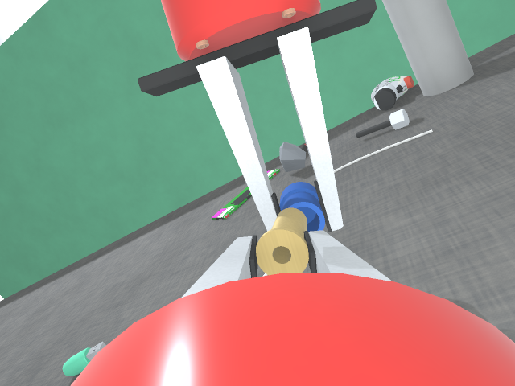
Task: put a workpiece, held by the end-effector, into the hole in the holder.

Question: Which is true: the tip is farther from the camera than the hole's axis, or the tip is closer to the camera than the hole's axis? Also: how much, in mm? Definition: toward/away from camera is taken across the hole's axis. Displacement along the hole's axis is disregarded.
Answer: 1 mm closer
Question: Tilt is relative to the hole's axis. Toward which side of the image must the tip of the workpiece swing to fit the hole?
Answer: Left
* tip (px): (291, 222)
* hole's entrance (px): (303, 222)
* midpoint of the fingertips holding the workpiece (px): (281, 243)
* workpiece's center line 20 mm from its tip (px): (286, 240)
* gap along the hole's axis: 1 mm
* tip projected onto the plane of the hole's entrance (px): (291, 222)
